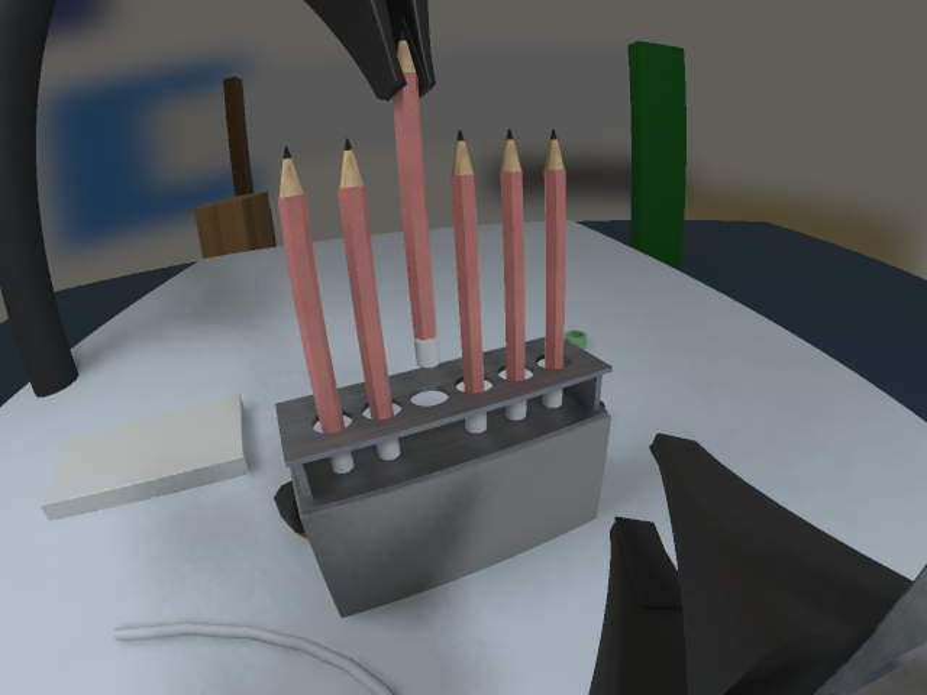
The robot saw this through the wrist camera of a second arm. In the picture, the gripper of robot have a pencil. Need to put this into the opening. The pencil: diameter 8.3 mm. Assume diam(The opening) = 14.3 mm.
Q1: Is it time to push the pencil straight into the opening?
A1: Yes. It's lined up and straight, so push it straight in.
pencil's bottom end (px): (428, 364)
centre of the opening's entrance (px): (429, 395)
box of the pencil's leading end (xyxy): [419, 360, 437, 368]
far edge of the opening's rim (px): (428, 386)
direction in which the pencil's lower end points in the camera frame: [0.06, 0.91, 0.41]
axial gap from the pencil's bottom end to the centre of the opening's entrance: 12.1 mm
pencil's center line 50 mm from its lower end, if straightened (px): (415, 220)
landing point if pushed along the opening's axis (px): (431, 394)
